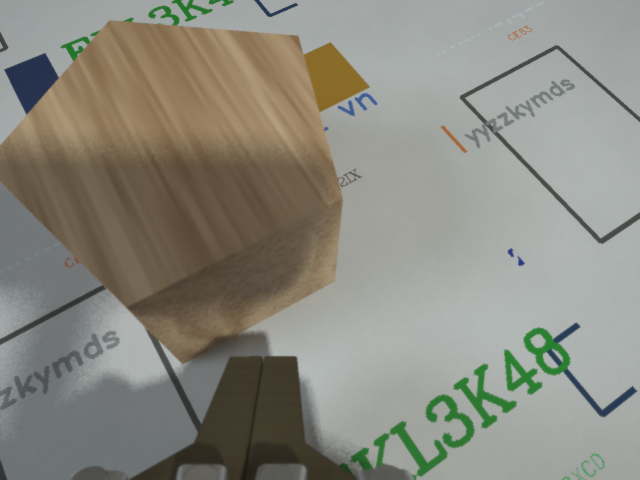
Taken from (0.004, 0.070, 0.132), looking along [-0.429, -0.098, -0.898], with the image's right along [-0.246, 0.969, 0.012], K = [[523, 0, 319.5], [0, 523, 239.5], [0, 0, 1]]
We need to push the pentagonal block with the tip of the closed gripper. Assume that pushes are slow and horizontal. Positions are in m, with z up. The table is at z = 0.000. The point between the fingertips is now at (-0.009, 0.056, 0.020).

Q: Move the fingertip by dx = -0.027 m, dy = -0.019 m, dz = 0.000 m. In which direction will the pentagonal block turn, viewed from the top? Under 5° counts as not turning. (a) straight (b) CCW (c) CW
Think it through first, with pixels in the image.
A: The push goes from (265, 405) to (221, 268).
In the image, it goes mostly up.
The center of mass is at (195, 189). Projected to the push's height, it's at (197, 194).
The push's line passes through the center of mass.
Pushing up, through the center of mass, slides it with almost no turn.
Answer: a

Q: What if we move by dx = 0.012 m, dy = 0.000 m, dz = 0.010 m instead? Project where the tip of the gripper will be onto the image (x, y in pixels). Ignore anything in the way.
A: (241, 461)

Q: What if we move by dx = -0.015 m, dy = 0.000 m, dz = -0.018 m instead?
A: (288, 358)
